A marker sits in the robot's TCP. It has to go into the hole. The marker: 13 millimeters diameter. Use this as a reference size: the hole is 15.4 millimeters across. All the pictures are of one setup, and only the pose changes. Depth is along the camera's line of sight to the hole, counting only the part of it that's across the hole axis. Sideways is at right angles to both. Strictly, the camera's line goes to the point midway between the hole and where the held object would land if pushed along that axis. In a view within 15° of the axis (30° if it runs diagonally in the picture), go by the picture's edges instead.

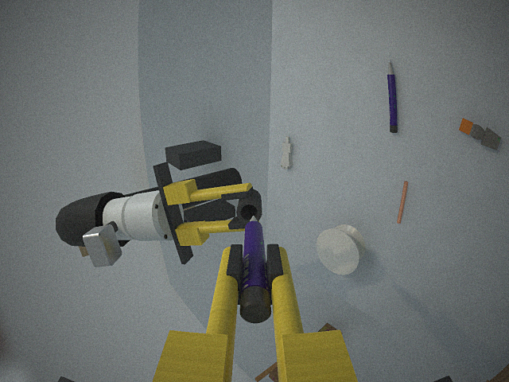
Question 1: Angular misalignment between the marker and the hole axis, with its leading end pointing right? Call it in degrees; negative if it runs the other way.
-1

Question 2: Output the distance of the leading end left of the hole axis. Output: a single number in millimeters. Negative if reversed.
-4.1

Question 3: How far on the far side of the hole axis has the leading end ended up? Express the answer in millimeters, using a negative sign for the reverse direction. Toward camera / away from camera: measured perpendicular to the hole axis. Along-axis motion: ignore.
-1.5

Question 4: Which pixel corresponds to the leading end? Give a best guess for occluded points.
(253, 216)

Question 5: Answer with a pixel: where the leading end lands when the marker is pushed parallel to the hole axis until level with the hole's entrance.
(253, 211)

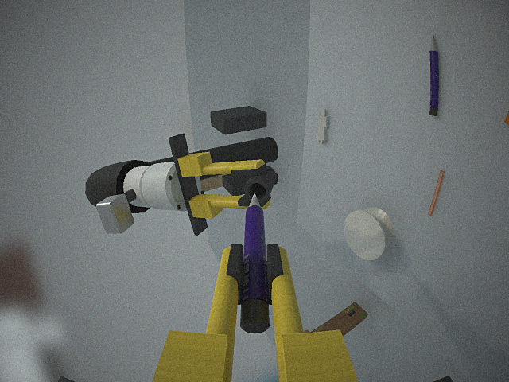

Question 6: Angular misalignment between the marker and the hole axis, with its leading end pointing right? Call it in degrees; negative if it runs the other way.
-12

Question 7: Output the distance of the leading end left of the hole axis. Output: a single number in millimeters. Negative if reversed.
0.8

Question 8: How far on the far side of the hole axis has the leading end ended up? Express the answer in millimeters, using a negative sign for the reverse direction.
-1.6

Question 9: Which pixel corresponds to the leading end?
(254, 194)

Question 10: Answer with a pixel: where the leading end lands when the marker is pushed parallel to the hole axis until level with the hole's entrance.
(257, 189)

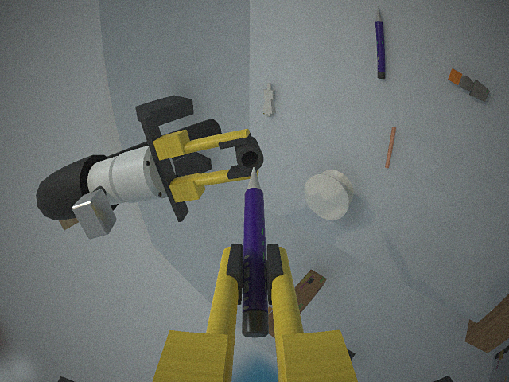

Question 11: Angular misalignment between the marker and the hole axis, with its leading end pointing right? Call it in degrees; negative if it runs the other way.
10

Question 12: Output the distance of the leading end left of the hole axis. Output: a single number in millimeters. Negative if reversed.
-1.0

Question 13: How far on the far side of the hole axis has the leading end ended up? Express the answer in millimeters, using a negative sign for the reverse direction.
-1.4

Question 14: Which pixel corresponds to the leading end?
(253, 167)

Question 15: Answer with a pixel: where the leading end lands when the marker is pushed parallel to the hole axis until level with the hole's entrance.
(251, 157)

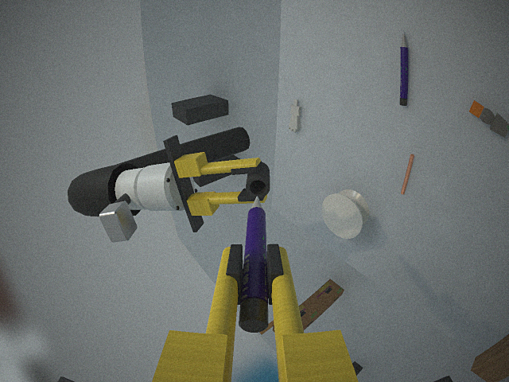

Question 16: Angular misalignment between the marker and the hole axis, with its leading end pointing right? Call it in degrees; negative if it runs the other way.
-1

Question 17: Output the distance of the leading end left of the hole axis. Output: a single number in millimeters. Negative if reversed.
0.0

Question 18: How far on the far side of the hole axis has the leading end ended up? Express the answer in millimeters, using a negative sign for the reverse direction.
-5.8

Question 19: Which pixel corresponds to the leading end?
(257, 196)

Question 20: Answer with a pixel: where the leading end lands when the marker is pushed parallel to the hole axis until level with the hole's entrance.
(258, 182)

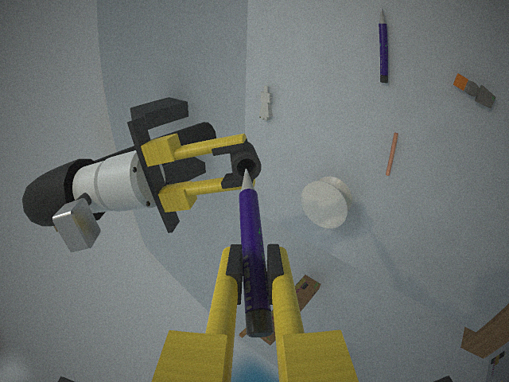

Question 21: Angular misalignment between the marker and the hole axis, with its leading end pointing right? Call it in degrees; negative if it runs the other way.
6

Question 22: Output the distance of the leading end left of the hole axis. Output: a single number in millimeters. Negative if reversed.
0.6

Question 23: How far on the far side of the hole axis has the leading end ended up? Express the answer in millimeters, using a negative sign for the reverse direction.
0.7

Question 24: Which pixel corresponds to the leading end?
(246, 169)

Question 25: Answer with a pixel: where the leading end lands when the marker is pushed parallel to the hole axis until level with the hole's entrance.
(246, 169)

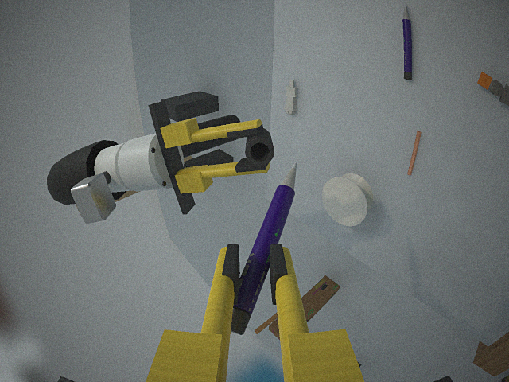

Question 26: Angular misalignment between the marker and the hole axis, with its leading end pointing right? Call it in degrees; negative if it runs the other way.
26

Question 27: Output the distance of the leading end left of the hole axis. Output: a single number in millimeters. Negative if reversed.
-24.9

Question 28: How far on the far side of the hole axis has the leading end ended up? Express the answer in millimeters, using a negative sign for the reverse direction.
9.2

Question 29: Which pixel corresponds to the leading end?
(295, 162)

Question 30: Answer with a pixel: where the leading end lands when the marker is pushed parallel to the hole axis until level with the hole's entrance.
(292, 155)
